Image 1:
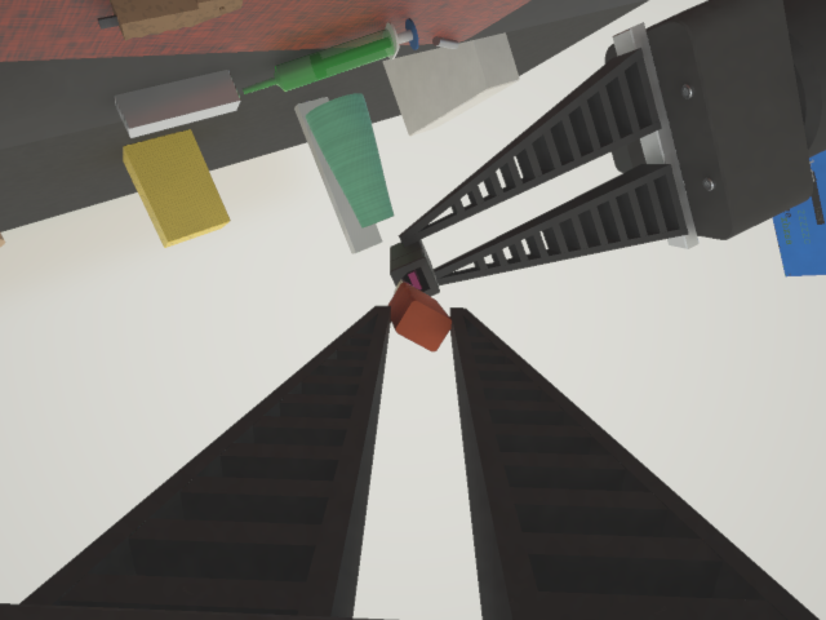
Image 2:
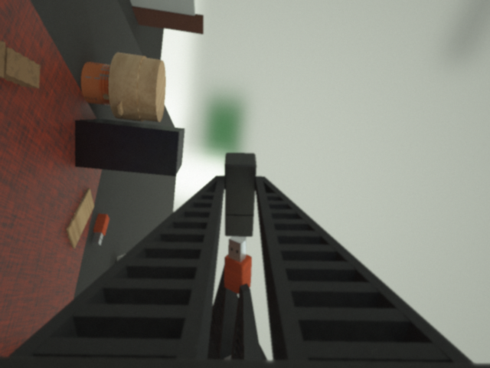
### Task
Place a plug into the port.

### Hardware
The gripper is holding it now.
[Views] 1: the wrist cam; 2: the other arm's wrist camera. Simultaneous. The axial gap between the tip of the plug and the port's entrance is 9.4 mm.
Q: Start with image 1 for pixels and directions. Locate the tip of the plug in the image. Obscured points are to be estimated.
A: (405, 295)

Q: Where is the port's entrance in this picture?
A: (415, 282)

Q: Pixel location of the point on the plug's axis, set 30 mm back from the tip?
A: (422, 324)

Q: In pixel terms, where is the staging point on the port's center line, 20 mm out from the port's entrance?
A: (418, 301)

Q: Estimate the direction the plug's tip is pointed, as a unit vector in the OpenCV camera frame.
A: [-0.14, -0.27, 0.95]

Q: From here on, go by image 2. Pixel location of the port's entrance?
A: (238, 228)

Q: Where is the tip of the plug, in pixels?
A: (238, 238)

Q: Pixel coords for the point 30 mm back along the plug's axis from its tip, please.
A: (237, 282)

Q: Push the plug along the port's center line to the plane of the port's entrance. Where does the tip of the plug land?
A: (238, 224)

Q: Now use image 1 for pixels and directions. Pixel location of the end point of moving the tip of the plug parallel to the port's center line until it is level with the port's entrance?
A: (404, 286)

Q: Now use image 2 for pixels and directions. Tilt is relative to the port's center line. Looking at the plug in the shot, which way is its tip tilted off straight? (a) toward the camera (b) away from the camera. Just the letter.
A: b

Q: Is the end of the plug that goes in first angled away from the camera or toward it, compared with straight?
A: away

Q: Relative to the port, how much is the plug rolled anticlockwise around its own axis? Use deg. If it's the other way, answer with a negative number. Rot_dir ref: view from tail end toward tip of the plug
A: 35

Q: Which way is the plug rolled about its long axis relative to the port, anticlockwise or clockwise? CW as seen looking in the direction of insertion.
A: Anticlockwise

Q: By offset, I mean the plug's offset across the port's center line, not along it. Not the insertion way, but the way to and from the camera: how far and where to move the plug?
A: 4 mm closer to the camera

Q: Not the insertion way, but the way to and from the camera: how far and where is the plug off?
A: 4 mm too far from the camera

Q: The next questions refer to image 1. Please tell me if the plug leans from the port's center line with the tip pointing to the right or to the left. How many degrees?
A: Left, 7°

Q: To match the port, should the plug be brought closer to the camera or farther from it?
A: Closer

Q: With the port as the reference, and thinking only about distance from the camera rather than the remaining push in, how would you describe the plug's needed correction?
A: Closer to the camera
